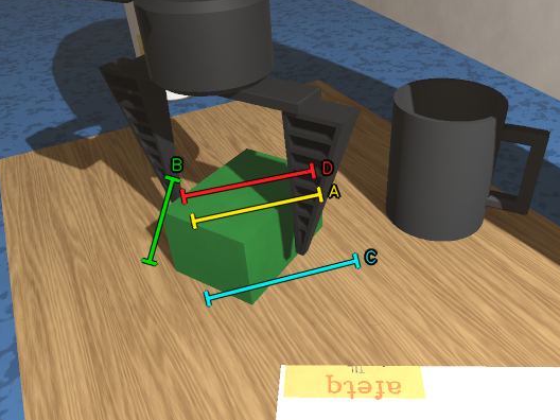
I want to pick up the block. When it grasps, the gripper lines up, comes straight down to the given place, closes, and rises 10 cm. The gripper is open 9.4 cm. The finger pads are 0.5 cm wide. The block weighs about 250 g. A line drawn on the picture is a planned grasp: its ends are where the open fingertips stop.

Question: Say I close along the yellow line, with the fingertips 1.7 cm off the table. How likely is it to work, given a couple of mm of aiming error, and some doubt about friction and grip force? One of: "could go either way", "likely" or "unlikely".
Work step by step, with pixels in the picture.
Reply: Open fingertips: (193, 221) and (320, 194)
Way in: clear.
The fingers overlap it by 3.2 cm from their tips.
They meet a corner or a slope.
That's too steep for friction to hold.
Answer: unlikely
